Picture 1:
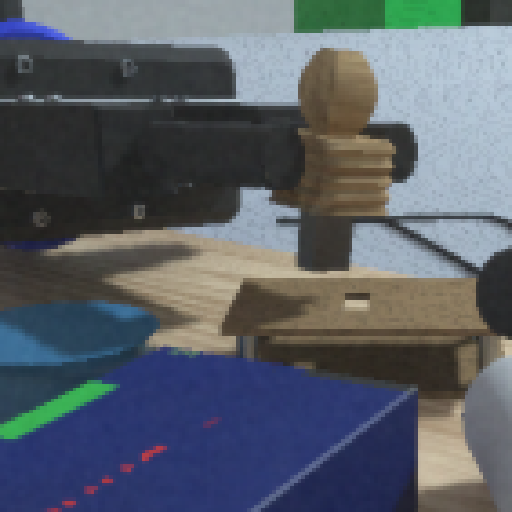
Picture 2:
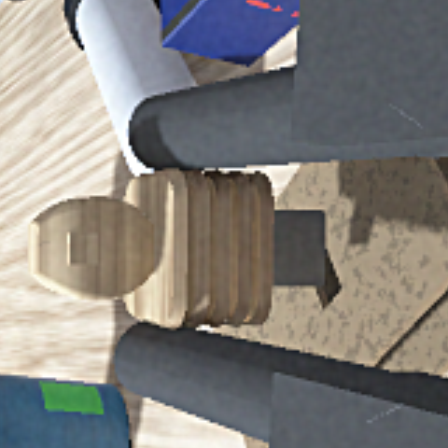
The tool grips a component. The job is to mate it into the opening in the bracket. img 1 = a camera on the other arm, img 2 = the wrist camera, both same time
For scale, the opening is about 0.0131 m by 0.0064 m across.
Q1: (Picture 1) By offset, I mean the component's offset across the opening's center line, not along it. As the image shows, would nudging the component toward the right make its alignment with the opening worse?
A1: No

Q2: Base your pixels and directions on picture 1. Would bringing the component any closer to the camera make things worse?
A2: No

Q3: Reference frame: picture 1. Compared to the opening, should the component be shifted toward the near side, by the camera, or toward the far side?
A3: Toward the near side, 3.3 mm.

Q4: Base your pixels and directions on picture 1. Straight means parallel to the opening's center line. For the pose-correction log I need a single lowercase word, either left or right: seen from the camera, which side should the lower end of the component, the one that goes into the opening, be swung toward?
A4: right

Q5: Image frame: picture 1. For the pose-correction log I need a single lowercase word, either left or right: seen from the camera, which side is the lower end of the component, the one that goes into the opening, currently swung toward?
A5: left

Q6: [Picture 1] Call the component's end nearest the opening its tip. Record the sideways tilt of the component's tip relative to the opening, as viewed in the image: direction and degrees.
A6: Left, 7.0°

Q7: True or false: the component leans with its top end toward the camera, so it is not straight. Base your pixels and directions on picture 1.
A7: False
